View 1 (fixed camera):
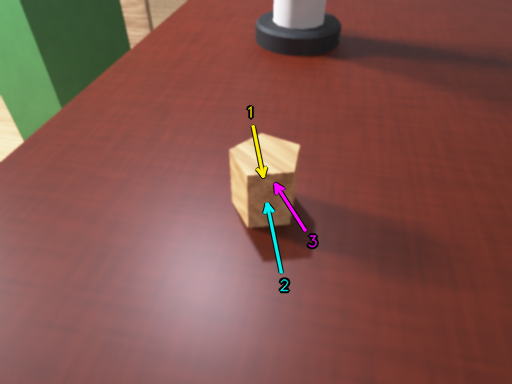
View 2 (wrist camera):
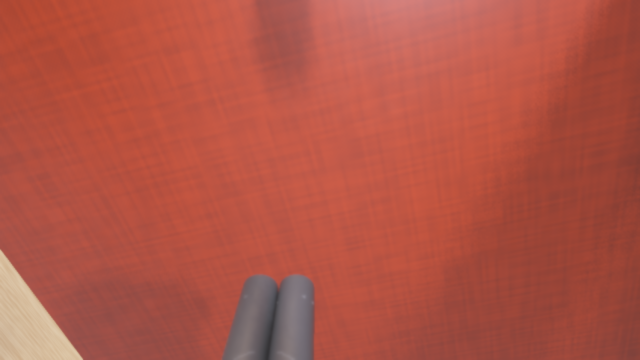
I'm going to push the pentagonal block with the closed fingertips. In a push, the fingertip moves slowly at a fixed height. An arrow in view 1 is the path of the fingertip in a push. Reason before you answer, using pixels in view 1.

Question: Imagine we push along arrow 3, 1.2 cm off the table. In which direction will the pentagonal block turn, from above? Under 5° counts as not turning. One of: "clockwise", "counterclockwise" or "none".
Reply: Center of mass: [265, 181]
Path: [305, 230] to [275, 184]
Looking along the push, its line passes 0.7 cm right of the center of mass.
Pushing on the right turns it counterclockwise.
Answer: counterclockwise
